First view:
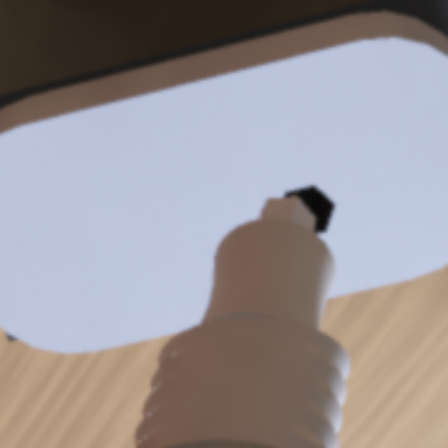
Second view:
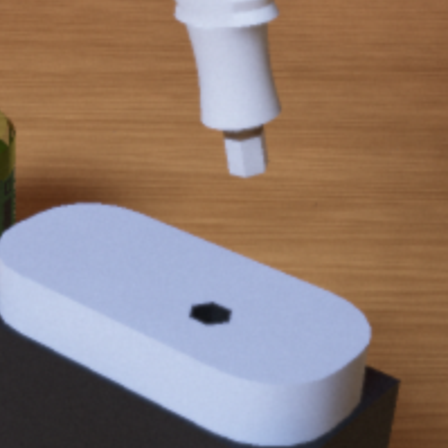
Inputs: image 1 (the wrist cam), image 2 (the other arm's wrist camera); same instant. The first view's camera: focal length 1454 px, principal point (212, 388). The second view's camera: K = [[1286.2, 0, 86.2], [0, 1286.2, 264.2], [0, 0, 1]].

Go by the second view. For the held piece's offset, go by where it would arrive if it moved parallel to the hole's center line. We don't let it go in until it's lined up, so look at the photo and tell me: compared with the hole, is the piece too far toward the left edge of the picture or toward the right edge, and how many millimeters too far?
Toward the right edge, 3.4 mm
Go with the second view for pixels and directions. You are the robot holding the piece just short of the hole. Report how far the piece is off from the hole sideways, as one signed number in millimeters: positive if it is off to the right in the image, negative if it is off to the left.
+3.4 mm
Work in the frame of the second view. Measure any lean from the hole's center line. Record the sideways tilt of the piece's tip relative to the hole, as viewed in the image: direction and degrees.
Right, 13°
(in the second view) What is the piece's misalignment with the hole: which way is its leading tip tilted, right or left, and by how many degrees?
Right, 13 degrees
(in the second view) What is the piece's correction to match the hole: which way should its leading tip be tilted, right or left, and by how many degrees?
Left, 13 degrees
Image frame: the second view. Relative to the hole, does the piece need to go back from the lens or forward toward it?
Forward toward the lens, 7.2 mm.
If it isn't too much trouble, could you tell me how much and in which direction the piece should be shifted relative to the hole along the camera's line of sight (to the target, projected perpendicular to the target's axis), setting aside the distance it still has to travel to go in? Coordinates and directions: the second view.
7.2 mm toward the camera
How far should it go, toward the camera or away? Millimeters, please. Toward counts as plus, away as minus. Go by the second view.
+7.2 mm
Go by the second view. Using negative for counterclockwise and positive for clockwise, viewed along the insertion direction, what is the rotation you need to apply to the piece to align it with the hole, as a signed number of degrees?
-6°
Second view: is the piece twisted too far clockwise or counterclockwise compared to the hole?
clockwise
